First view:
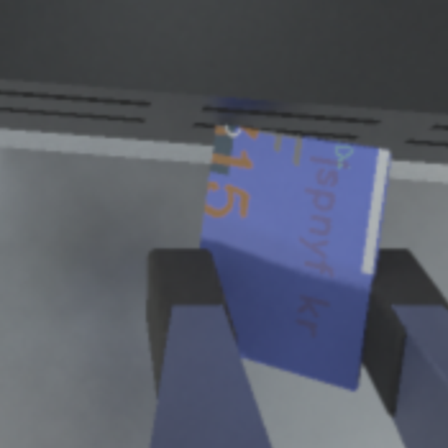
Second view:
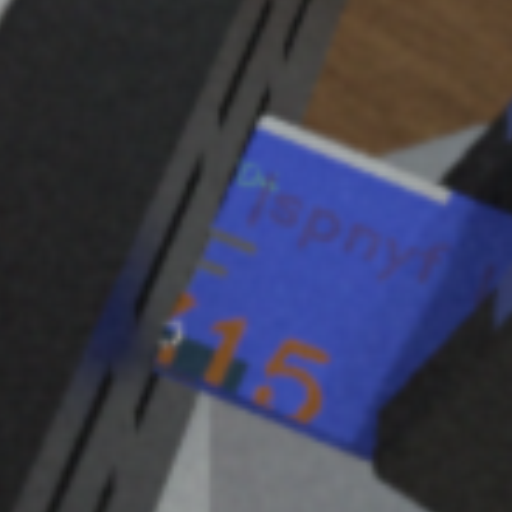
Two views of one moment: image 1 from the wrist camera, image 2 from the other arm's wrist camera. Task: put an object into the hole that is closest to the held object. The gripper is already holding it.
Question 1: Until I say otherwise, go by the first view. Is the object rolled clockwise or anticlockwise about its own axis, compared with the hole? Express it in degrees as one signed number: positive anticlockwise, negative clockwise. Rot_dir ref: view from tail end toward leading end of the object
28

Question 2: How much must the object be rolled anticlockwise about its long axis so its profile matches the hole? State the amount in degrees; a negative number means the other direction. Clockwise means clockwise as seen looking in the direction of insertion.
-28

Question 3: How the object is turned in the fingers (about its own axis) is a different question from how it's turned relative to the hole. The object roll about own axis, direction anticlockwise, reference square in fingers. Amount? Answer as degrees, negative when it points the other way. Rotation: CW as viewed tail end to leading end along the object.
30

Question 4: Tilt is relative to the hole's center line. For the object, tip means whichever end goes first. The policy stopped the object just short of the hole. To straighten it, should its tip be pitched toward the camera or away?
Its tip should be pitched away from the camera.

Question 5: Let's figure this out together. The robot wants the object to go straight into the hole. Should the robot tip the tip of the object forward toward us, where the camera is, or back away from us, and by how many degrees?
Back away from us, 16 degrees.

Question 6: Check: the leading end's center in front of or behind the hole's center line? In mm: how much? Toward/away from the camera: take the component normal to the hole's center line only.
behind, 1.3 mm

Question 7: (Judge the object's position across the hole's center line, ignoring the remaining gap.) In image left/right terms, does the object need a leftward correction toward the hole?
Yes

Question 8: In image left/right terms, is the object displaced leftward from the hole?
No

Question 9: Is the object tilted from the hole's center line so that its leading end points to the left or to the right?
right

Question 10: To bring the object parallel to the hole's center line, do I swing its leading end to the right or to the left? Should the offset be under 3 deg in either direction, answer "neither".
left
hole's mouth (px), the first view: [290, 115]
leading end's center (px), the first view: [300, 135]
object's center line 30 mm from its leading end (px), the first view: [270, 350]
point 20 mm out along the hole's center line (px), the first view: [288, 262]
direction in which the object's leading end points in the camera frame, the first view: [0.14, -0.99, -0.01]
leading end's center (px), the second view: [206, 238]
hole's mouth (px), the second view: [170, 235]
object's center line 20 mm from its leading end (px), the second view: [441, 336]
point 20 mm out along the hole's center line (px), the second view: [423, 264]
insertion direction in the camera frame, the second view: [-0.97, -0.12, 0.23]
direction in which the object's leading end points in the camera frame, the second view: [-0.92, -0.39, 0.11]
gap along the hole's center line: 2.6 mm
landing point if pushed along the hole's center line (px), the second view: [174, 234]
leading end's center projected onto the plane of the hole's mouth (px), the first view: [300, 118]
